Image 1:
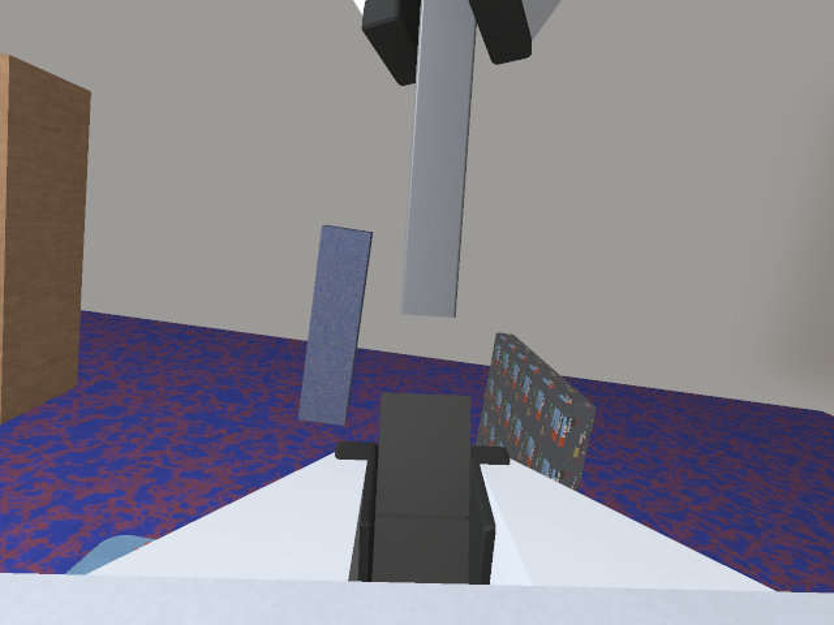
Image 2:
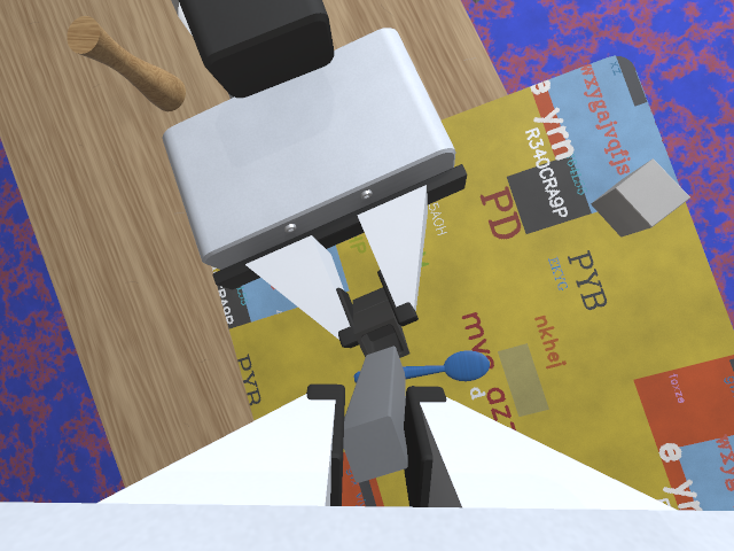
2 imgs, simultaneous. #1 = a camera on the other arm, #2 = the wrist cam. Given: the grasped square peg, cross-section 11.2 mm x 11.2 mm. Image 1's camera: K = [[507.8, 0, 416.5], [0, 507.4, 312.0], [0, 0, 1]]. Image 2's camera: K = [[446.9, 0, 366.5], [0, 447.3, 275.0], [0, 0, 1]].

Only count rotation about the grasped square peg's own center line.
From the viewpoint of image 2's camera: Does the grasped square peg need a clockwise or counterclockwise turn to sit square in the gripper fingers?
Clockwise
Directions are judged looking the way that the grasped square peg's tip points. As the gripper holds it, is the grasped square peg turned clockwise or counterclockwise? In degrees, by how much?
Counterclockwise, 21 degrees
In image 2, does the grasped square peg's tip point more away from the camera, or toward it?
Away
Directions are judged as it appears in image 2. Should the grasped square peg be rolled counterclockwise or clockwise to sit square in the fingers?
Clockwise
